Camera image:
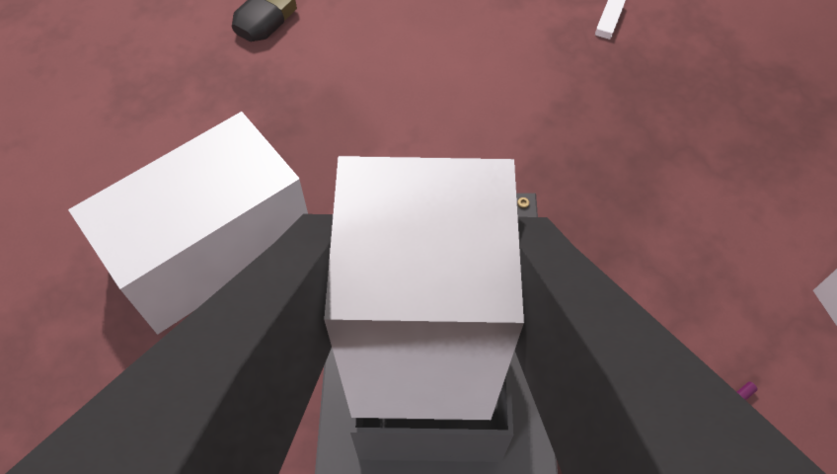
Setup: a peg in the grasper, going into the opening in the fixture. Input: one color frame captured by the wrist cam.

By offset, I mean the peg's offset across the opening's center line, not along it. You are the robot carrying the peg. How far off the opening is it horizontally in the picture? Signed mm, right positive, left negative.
-3 mm

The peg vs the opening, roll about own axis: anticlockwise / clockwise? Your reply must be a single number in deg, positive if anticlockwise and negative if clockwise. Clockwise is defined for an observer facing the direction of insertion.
0

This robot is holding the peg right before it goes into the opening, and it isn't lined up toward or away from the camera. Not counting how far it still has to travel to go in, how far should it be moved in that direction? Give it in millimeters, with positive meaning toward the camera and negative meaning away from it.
-1 mm

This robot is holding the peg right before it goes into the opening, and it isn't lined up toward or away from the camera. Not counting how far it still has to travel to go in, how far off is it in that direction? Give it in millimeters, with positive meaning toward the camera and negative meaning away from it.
+1 mm
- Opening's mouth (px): (432, 356)
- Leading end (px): (422, 352)
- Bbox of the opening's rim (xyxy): [355, 289, 508, 429]
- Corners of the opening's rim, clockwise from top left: (363, 289), (501, 291), (508, 429), (355, 427)
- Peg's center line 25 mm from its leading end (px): (422, 318)
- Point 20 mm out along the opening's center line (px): (433, 330)
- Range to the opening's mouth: 21.7 cm
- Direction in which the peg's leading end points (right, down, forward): [0.00, 0.49, 0.87]
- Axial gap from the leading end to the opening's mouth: 5 mm
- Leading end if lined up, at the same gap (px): (432, 349)
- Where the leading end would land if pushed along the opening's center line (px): (421, 359)
